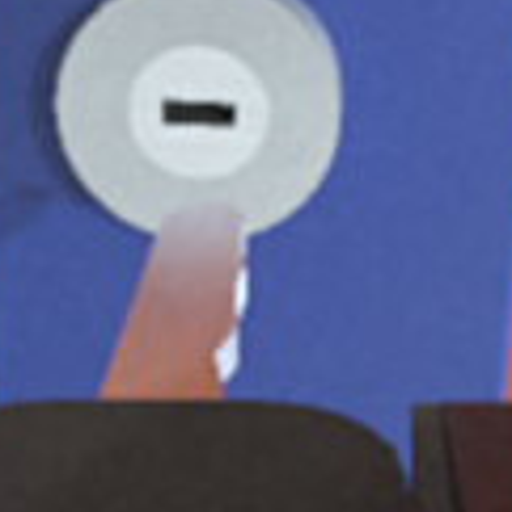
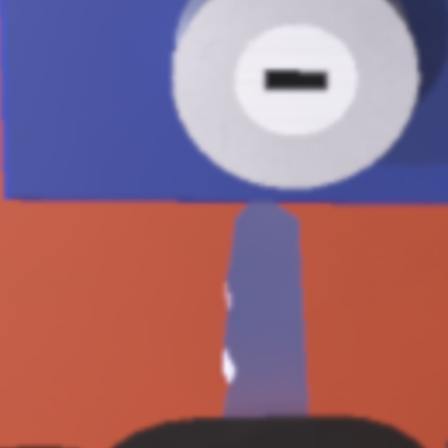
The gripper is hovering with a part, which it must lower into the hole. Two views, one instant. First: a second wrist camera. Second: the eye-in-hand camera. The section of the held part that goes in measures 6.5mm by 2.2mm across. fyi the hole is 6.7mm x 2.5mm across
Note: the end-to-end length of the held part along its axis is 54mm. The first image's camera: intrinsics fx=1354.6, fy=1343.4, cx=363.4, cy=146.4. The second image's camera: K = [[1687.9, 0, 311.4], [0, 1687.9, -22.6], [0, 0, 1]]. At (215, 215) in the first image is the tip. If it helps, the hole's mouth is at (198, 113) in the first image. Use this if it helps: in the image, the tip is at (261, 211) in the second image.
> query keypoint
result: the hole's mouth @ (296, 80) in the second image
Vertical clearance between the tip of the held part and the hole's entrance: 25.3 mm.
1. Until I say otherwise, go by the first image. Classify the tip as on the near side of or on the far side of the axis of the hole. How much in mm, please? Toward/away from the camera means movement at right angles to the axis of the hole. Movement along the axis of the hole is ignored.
Near side, 2 mm
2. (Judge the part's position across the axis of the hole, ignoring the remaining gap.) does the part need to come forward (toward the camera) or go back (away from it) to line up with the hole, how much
back, 2 mm
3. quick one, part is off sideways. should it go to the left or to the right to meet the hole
to the left
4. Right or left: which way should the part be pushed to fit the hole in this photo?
It should be pushed to the left.
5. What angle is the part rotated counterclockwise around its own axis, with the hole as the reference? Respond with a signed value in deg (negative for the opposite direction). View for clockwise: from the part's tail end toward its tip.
+2
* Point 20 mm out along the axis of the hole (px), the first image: (168, 196)
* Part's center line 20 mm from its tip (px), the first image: (183, 338)
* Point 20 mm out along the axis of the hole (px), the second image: (304, 174)
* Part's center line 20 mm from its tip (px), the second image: (263, 349)
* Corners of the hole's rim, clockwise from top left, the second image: (263, 69), (329, 70), (328, 91), (263, 90)
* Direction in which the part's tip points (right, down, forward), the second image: [-0.03, -0.41, 0.91]
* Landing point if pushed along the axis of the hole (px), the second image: (256, 87)
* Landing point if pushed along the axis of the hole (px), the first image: (243, 106)
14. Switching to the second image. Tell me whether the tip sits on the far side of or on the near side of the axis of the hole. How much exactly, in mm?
Far side, 1 mm
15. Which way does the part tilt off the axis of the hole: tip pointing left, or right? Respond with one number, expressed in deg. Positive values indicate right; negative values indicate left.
+1
